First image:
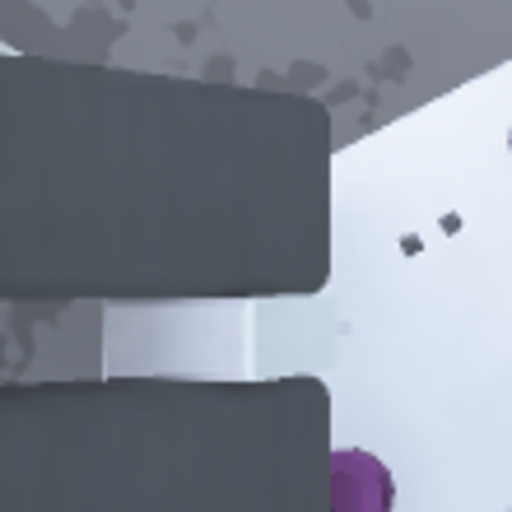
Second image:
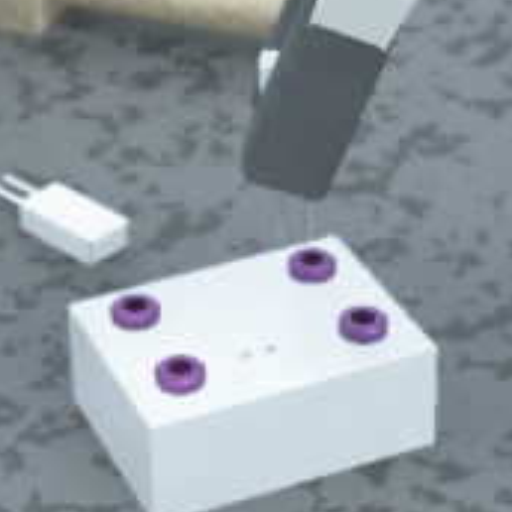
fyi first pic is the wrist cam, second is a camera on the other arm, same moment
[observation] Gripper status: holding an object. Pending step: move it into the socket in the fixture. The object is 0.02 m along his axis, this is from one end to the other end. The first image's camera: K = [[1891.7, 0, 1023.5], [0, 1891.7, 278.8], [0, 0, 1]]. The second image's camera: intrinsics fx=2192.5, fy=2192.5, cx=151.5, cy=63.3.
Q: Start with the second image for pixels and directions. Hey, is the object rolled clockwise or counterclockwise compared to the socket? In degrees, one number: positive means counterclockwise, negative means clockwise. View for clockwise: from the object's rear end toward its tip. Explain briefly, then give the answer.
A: Across its tip, its midline runs from [277, 236] to [310, 237]
Matched to the socket, that would run from [279, 240] to [308, 232]
So it's rolled about 29° clockwise
=> -29
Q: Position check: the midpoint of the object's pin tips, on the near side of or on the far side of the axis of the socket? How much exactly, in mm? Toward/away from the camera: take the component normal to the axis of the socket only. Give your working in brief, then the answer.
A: The second image: tip at [294, 236], socket at [257, 351]
The first image: tip at [317, 327], socket at [430, 234]
Let g be the gap along the axis, d the offset away from the second image's camera, and s the offset to the right in the second image
s ≈ 3.8 mm
In the second image it looks 11.3 mm out along the axis: 0.81 g + 0.58 d - 0.01 s = 11.3
In the first image it looks 5.5 mm across the axis (down is positive): 0.98 d + 0.18 s = 5.5
Solving: g = 10.5 mm, d = 4.9 mm
=> Far side, 4.9 mm
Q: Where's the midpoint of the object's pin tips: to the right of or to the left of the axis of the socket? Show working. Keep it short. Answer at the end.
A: Tip at [294, 236], socket at [257, 351]
Gap along the axis ≈ 10.5 mm
Pushed straight in, it lands at [294, 323]
Its miss has a component of 37.6 px right
Scale that way ≈ 9.85 px/mm
Offset = 37.6 / 9.85 = 3.8 mm
=> Right
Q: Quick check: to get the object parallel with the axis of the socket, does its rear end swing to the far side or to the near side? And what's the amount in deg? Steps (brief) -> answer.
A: If it were straight, the object would be seen about 57° from end-on
It's seen about 57° from end-on
Its rear end leans 57 - 57 = 0°
=> 0°
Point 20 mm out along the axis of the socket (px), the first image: [334, 224]
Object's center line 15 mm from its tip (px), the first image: [220, 336]
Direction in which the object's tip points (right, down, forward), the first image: [-0.08, 0.00, 1.00]
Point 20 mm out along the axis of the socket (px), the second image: [254, 181]
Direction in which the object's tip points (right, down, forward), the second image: [0.04, 0.88, 0.47]
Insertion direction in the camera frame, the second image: [0.04, 0.88, 0.47]
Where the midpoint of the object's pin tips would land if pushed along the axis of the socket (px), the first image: [370, 323]
